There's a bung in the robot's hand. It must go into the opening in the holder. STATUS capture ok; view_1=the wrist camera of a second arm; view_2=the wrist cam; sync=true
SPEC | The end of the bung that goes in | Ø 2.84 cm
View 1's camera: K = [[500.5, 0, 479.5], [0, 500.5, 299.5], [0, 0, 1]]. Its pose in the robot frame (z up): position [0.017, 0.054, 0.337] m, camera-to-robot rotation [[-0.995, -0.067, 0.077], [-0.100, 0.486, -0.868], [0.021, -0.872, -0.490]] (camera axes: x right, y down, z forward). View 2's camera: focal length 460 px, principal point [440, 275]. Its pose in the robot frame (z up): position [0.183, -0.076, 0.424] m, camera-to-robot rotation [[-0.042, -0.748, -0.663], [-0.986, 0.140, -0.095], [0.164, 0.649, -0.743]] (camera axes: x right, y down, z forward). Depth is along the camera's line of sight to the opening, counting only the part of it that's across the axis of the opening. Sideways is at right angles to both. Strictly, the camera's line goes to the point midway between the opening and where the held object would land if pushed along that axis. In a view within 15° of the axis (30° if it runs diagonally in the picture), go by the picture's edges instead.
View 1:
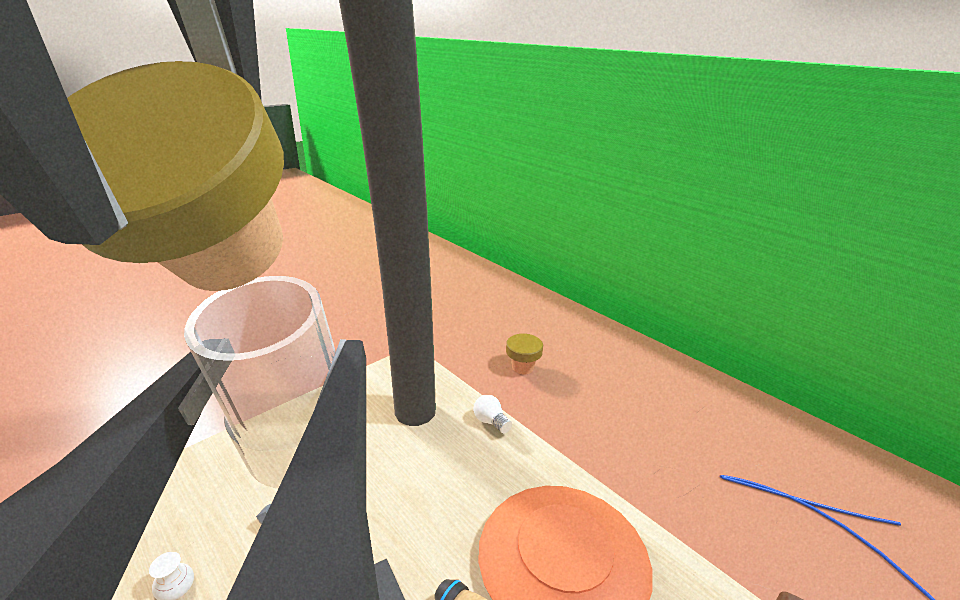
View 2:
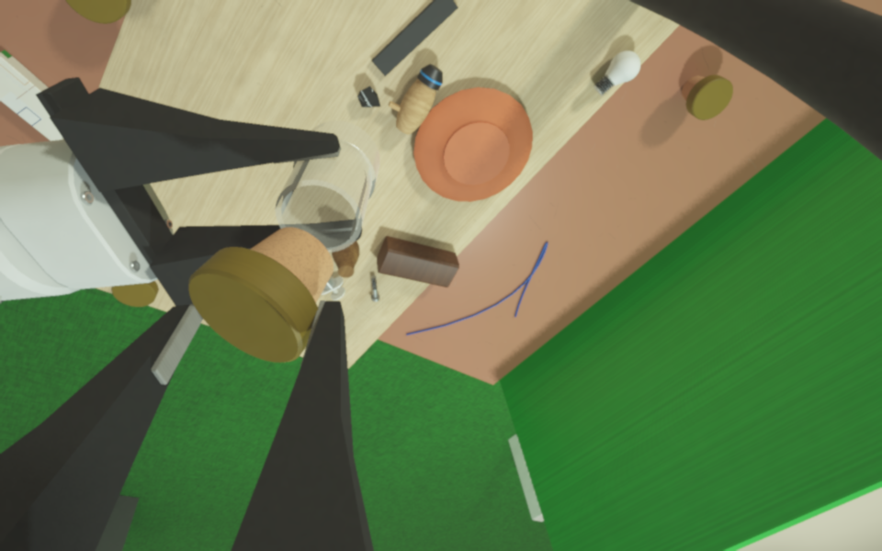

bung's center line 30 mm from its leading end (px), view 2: [249, 314]
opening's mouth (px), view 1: [254, 313]
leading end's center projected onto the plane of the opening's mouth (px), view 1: [258, 317]
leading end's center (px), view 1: [229, 246]
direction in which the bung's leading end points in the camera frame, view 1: [0.02, 0.51, 0.86]
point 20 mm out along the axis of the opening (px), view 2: [307, 249]
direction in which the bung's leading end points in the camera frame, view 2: [0.35, -0.64, 0.68]
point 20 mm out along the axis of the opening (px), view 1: [228, 248]
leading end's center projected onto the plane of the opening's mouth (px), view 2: [316, 221]
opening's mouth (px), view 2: [319, 218]
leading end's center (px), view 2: [303, 254]
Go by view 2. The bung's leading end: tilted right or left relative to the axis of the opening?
right
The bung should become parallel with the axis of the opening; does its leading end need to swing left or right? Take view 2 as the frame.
left
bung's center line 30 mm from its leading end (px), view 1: [153, 143]
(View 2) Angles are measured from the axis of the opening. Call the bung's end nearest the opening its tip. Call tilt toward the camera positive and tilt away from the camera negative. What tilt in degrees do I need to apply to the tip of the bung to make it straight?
-12°
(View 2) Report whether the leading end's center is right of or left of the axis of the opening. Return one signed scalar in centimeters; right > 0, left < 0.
-0.05
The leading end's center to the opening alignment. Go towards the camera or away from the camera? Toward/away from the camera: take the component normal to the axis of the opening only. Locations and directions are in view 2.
towards
